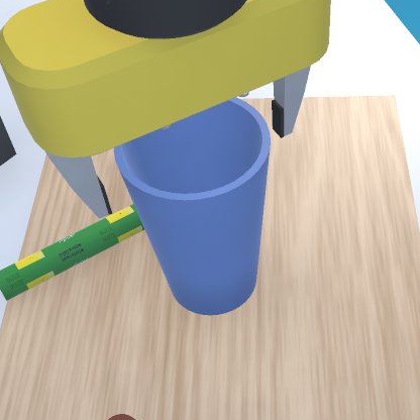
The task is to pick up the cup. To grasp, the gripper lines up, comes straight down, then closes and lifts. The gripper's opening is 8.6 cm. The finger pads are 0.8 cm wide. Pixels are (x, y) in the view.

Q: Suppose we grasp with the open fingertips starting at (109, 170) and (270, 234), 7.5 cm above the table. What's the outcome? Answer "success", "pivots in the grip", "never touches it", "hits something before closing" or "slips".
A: success
